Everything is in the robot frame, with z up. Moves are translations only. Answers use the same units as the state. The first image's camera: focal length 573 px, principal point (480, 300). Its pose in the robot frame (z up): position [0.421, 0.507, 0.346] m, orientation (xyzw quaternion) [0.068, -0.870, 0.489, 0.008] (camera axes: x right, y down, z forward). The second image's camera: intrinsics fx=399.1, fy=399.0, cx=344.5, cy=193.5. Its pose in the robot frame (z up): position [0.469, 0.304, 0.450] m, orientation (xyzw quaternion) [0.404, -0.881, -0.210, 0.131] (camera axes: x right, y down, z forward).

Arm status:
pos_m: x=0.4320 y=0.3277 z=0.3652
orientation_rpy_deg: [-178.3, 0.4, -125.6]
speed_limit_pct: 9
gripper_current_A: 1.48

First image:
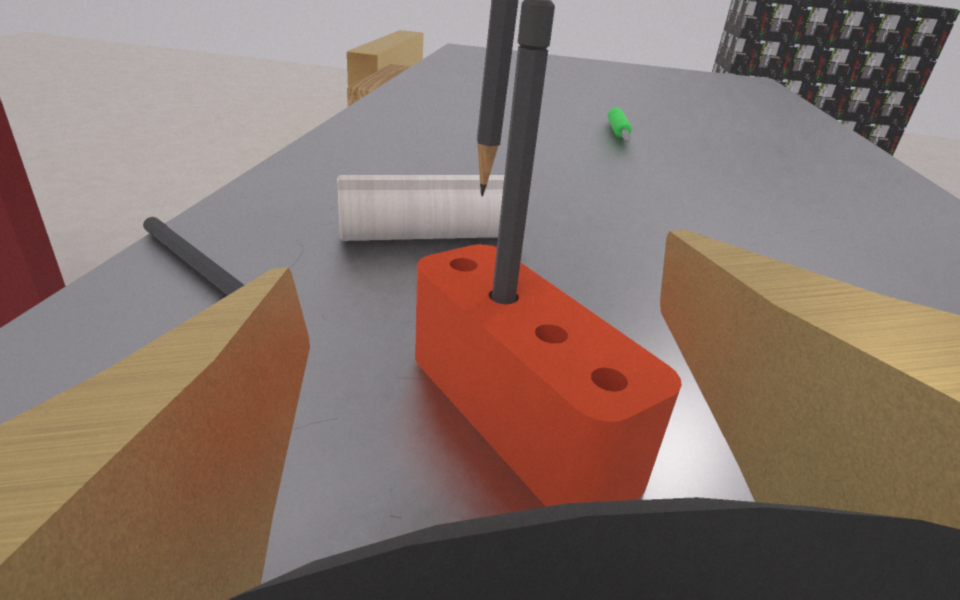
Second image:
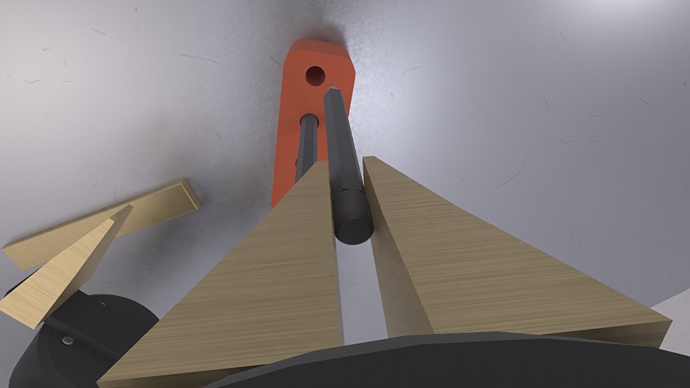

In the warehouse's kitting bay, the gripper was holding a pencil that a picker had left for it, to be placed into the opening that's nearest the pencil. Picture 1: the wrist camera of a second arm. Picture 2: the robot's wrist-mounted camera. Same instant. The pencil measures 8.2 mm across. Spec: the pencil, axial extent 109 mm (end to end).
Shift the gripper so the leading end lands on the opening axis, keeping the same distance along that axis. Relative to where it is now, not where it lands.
x=0.0039 y=0.0062 z=0.0000
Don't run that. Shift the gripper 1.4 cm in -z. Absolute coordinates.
x=0.4320 y=0.3277 z=0.3512
